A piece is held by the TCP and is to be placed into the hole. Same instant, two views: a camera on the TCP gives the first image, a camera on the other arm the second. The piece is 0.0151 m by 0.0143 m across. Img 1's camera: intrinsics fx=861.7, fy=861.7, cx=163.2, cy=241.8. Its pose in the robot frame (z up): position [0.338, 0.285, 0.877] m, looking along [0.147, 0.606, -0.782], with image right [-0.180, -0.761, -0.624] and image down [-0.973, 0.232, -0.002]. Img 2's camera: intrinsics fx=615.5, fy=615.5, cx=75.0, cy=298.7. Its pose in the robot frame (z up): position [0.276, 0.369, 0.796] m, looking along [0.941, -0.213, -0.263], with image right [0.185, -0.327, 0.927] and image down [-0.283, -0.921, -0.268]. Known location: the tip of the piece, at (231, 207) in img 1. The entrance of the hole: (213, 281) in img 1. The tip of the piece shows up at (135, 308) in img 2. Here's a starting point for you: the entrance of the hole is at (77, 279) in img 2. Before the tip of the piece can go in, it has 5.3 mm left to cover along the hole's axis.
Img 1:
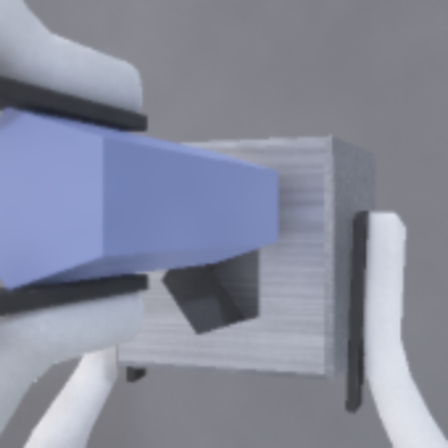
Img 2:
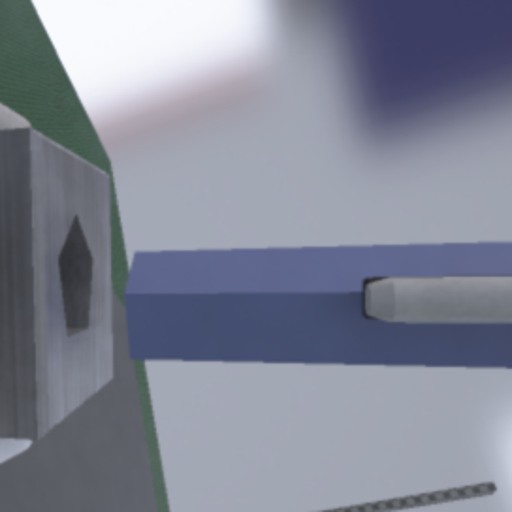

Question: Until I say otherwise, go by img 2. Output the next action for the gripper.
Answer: Shift the piece 3.9 mm toward the top of the picture and 10.6 mm nearer to the camera. Then push it straight in.
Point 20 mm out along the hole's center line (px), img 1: (156, 291)
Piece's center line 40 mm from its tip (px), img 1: (88, 200)
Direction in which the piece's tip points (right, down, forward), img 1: [0.40, -0.02, 0.92]
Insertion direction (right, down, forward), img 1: [0.40, -0.02, 0.92]
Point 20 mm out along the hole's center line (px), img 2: (243, 277)
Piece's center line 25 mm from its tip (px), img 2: (329, 308)
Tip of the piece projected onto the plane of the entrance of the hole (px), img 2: (98, 308)
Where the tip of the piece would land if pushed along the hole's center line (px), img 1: (243, 207)
